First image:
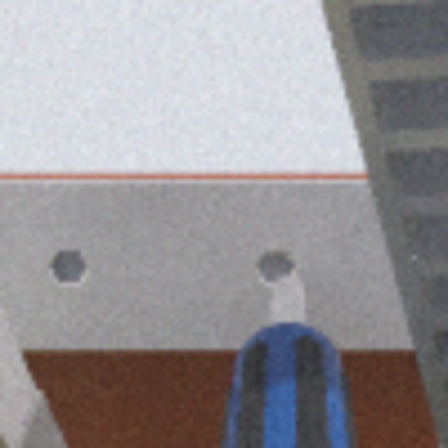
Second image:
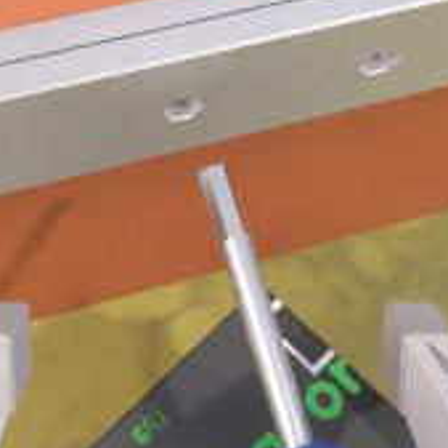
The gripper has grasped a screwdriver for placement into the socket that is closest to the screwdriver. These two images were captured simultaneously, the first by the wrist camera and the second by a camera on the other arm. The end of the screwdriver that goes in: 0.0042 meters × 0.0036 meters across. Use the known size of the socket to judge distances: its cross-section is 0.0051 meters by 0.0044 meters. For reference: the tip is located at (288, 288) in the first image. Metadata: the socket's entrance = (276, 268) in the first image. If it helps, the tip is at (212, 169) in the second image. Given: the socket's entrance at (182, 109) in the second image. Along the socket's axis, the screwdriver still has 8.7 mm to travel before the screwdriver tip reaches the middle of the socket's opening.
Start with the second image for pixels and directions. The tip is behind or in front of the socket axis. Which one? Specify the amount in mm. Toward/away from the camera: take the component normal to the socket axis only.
2.5 mm behind
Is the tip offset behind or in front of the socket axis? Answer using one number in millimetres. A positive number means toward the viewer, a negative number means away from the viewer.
-2.5
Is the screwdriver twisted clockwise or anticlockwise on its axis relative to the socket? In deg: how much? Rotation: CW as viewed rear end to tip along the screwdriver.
Can't tell exactly from this view: probably between 8 deg clockwise and 26 deg anticlockwise. I'd look again from closer, or from another side.
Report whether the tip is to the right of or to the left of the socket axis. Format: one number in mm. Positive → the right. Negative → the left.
1.2
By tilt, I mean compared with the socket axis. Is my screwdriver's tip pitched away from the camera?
No.
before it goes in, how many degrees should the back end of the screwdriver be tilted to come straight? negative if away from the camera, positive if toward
+9°
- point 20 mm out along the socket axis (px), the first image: (274, 277)
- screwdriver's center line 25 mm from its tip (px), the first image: (288, 337)
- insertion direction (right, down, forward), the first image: [0.01, -0.09, 1.00]
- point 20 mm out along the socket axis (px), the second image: (227, 242)
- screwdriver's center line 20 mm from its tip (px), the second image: (257, 314)
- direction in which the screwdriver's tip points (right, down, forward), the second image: [-0.28, -0.93, 0.24]
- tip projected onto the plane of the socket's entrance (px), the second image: (194, 115)
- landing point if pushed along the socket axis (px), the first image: (288, 284)
